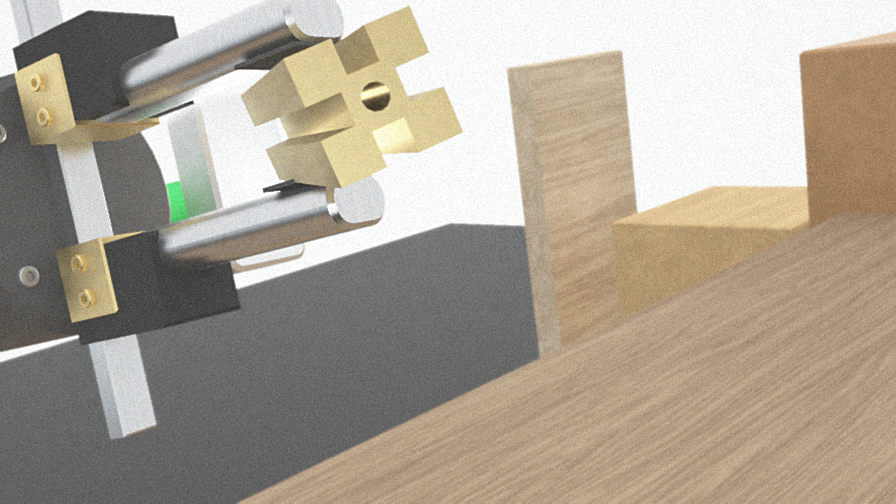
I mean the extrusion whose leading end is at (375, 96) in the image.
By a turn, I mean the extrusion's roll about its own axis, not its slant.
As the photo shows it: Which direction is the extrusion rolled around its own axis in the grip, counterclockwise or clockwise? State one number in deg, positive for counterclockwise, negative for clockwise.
+13
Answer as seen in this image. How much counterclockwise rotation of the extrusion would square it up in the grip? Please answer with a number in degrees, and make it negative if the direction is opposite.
-13
